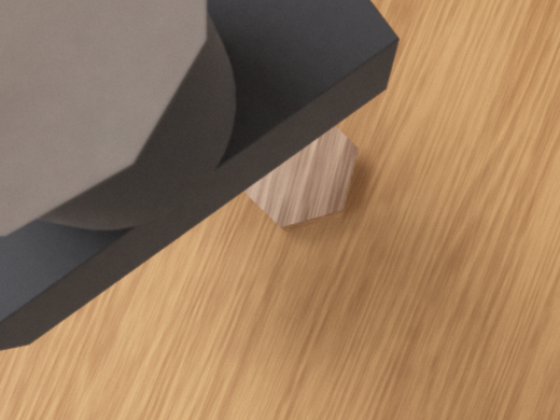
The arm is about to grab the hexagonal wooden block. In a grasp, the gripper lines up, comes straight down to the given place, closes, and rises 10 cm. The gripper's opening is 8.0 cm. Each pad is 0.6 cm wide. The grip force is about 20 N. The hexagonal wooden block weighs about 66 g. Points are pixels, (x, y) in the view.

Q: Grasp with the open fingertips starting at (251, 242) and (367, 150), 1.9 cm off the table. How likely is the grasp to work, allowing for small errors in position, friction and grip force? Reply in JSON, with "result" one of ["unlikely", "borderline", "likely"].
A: {"result": "likely"}
